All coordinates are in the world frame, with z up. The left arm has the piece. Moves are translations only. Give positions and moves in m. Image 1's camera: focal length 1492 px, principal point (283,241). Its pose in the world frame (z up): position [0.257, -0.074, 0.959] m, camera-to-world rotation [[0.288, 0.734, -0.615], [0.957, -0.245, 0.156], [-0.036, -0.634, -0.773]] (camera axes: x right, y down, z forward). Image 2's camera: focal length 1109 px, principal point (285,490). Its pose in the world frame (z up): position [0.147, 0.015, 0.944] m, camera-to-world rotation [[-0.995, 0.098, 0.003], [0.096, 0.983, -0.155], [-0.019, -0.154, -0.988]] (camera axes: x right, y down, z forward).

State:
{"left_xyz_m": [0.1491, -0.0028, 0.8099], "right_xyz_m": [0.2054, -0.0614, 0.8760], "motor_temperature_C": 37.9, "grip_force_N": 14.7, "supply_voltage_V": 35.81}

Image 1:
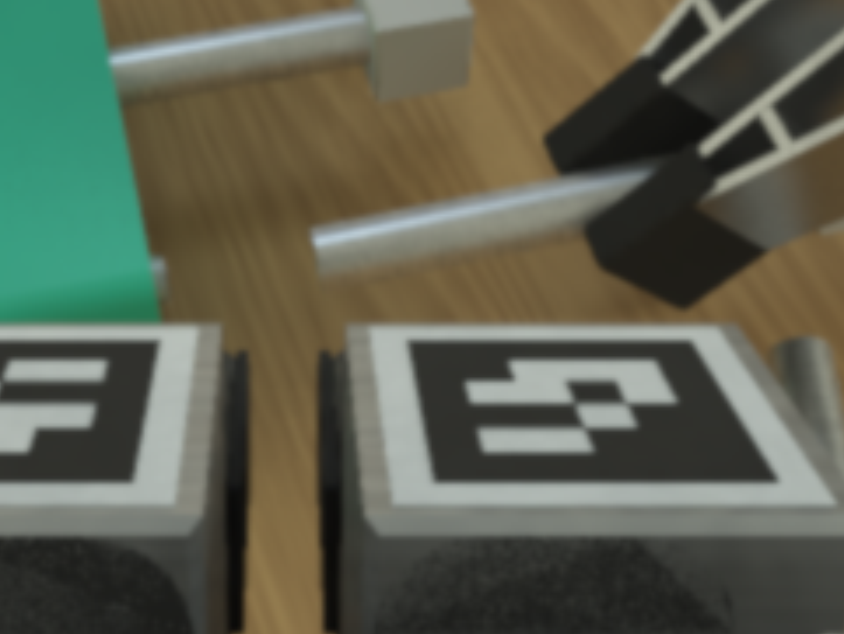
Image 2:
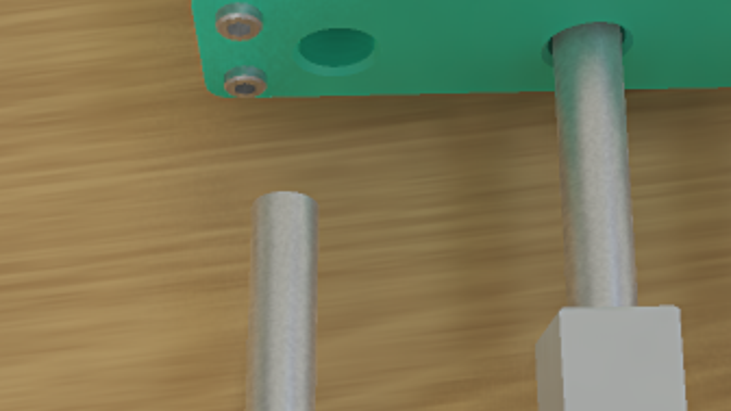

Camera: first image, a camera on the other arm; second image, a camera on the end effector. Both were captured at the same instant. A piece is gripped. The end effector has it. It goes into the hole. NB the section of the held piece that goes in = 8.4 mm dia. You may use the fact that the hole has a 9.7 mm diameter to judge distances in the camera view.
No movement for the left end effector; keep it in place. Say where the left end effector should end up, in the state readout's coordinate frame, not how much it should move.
[0.1491, -0.0028, 0.8099]
